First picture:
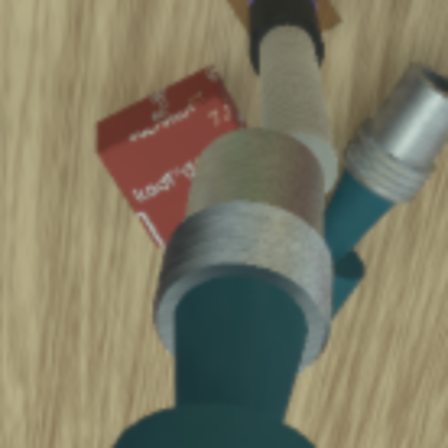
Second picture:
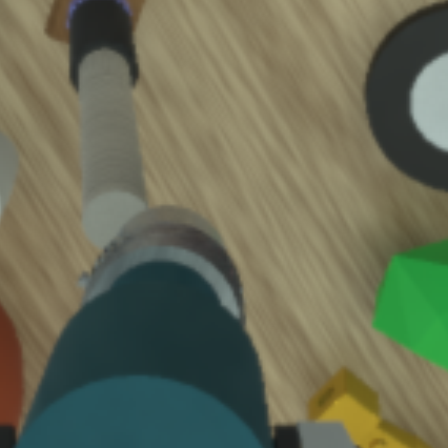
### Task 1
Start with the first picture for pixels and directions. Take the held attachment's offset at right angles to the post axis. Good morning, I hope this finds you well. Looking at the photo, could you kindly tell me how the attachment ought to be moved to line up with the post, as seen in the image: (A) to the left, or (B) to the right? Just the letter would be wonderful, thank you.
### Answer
B
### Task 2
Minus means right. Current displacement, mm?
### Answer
6 mm
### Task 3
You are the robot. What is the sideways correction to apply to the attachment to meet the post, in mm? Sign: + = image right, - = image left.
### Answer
+6 mm
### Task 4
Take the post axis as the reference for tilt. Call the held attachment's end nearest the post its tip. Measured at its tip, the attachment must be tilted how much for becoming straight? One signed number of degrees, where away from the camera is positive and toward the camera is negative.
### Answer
+15°
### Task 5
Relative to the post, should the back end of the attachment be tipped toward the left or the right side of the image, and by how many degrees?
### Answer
Toward the right side, 6 degrees
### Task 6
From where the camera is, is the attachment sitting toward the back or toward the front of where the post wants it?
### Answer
front
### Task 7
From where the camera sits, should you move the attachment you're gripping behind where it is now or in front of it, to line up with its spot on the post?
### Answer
Behind
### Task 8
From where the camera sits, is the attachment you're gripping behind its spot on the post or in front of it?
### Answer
In front
